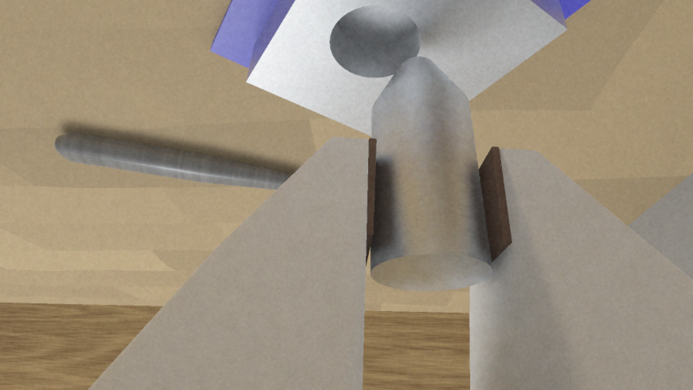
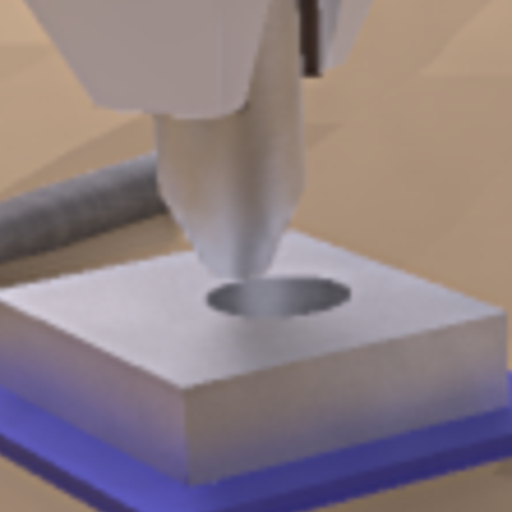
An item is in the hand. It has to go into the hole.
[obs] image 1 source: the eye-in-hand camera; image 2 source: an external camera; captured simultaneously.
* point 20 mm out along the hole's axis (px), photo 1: [373, 114]
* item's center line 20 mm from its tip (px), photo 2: [229, 128]
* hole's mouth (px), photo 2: [278, 296]
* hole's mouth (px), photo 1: [374, 45]
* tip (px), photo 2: [238, 270]
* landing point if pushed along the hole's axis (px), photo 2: [240, 314]
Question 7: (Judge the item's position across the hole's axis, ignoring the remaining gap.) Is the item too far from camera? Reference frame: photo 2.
No
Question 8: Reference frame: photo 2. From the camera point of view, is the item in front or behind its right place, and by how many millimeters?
In front, 8 mm
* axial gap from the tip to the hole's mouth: 6 mm
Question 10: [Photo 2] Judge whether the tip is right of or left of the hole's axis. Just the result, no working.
left
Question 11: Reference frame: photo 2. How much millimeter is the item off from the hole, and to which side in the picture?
5 mm to the left
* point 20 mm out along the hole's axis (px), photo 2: [271, 157]
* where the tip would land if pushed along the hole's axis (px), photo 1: [416, 50]
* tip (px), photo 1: [416, 70]
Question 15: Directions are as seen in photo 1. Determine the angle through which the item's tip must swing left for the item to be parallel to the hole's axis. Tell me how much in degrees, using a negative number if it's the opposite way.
-1
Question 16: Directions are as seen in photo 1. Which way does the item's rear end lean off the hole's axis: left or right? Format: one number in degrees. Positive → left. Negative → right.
-1
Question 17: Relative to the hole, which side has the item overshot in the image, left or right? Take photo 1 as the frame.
Right
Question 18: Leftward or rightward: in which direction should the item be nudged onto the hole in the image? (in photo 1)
Leftward
